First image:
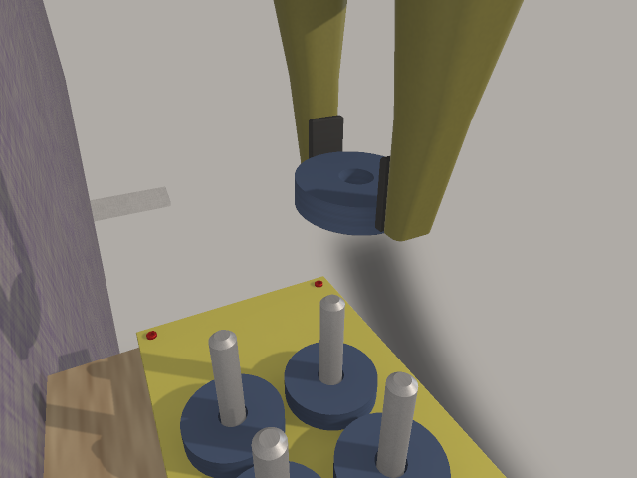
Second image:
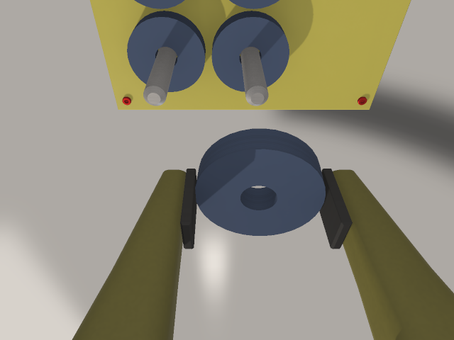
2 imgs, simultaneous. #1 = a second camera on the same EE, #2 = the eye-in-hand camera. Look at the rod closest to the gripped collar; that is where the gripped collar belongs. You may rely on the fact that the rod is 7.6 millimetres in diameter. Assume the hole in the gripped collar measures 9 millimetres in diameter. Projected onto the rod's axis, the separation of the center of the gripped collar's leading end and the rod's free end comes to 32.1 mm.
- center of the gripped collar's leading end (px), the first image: (353, 202)
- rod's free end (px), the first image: (332, 298)
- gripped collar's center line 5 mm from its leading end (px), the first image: (355, 186)
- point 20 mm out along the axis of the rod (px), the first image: (334, 241)
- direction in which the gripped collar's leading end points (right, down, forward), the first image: [-0.03, 0.84, 0.55]
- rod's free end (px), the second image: (257, 98)
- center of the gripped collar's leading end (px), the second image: (258, 176)
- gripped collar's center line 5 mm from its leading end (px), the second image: (258, 190)
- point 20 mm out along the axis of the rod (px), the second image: (263, 135)
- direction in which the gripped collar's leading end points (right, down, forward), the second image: [0.08, -0.67, 0.74]
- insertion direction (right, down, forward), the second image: [0.00, -0.67, 0.74]
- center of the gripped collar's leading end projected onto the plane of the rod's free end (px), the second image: (249, 109)
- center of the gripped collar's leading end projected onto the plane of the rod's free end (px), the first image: (349, 299)
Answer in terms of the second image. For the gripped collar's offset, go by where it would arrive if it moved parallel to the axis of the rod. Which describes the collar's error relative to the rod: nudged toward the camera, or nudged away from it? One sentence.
It's nudged away from the camera.
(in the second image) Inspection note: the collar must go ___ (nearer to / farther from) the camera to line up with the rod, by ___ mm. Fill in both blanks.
Nearer to, 3.8 mm
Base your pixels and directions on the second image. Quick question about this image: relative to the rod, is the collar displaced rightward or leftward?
It's displaced leftward.
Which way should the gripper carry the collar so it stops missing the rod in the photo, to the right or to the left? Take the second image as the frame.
It should carry it to the right.
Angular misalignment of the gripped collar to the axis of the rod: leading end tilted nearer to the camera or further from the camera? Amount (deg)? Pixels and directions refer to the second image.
further, 1 deg
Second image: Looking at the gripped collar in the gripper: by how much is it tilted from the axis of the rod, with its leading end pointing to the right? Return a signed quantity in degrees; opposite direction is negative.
4
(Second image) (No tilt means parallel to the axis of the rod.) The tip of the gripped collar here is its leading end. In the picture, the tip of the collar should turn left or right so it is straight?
left
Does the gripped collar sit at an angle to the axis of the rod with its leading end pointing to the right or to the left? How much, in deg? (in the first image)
left, 2 deg
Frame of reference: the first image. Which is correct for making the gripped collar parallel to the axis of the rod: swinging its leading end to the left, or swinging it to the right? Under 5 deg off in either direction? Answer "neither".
neither
